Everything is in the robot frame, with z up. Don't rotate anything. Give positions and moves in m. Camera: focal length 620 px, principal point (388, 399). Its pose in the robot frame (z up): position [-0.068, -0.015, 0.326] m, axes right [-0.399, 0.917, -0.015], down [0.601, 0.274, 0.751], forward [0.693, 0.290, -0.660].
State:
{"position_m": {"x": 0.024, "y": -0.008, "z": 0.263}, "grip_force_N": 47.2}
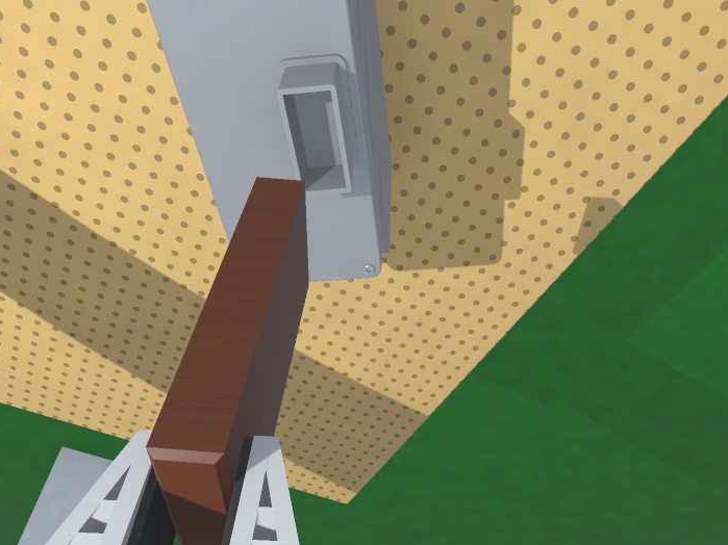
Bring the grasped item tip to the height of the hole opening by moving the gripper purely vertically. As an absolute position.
{"x": 0.024, "y": -0.008, "z": 0.196}
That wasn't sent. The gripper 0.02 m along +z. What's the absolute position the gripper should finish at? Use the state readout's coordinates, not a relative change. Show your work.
Now at {"x": 0.024, "y": -0.008, "z": 0.263}
Move by {"x": 0.000, "y": 0.000, "z": 0.020}
x: 0.024 + 0.000 = 0.024
y: -0.008 + 0.000 = -0.008
z: 0.263 + 0.020 = 0.283
=> {"x": 0.024, "y": -0.008, "z": 0.283}
